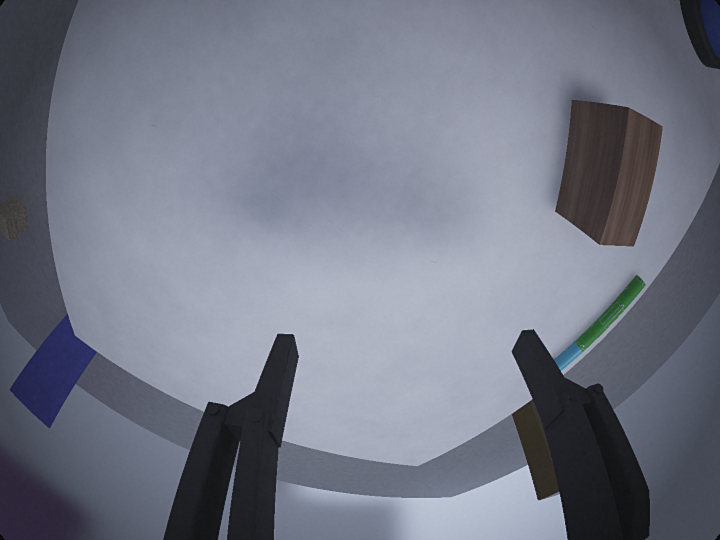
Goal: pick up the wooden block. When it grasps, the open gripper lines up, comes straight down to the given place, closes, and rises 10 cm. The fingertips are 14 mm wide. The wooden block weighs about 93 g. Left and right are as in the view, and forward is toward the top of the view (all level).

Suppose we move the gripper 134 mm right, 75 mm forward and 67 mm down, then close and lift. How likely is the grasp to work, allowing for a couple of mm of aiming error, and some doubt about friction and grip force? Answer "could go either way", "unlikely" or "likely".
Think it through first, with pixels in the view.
Open fingertips: [547, 153] and [636, 180]
Their height above the table: 14 mm
Way in: clear.
The fingers overlap it by 36 mm from their tips.
Width at the pads: 39 mm
Once gripped, the pads press on it head-on.
Weight: about 93 g
Center of mass: [608, 171], 1 mm horizontally from the middle of where it's gripped
The pads can hold that.
Answer: likely

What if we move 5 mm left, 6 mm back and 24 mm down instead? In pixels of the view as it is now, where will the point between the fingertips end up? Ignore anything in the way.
[395, 319]

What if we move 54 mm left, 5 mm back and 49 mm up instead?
[262, 461]

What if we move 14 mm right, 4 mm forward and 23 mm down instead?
[437, 303]

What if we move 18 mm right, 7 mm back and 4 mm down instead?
[449, 349]

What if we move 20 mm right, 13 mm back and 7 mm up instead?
[456, 377]

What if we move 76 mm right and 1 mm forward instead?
[561, 333]

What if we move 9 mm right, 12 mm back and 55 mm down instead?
[414, 291]

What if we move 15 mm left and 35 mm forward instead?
[382, 278]
